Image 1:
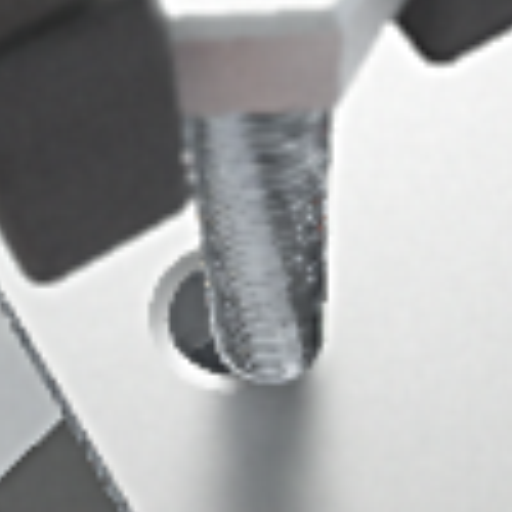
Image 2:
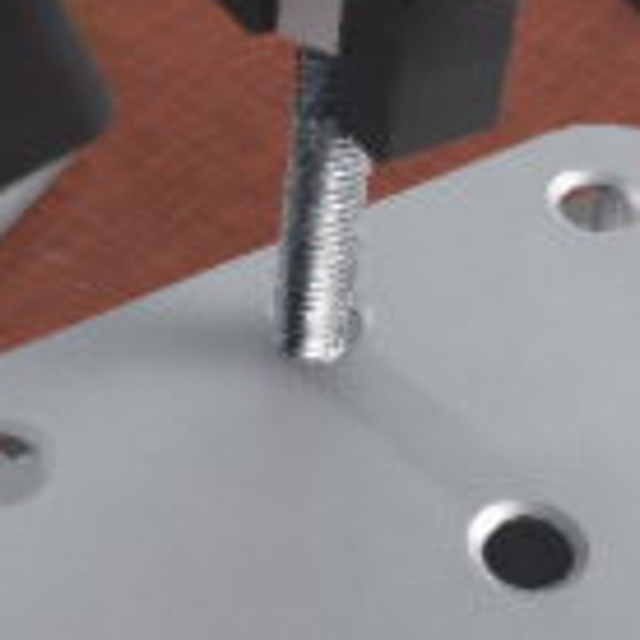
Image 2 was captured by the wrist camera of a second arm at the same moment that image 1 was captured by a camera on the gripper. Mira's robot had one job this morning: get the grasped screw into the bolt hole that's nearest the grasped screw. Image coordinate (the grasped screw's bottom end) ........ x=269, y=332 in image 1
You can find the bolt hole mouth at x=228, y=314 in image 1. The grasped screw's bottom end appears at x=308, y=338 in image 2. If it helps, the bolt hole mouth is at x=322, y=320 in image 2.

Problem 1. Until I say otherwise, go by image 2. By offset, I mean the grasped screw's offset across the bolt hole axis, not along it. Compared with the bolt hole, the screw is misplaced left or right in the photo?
Left

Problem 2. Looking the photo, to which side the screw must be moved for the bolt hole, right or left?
Right

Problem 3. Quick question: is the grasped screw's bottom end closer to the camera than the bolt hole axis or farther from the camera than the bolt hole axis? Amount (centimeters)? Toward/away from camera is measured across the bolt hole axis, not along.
closer, 0.36 cm

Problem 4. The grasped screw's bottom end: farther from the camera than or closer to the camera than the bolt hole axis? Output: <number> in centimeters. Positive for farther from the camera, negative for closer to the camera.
-0.36

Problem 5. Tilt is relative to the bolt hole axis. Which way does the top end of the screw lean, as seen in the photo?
Right

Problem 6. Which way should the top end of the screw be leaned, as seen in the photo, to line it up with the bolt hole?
Left
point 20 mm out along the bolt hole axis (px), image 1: x=220, y=222
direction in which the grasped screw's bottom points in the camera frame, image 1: [0.08, 0.43, 0.90]
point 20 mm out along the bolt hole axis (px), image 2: x=327, y=202
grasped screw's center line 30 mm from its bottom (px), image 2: x=329, y=152
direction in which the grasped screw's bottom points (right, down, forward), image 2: [-0.11, 0.82, 0.56]
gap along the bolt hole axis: 0.04 cm
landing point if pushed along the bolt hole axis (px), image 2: x=308, y=340
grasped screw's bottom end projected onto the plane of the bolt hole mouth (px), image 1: x=269, y=334

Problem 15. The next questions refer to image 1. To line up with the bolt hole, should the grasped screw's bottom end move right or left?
left

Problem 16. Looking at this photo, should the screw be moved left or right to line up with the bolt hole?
It should be moved left.
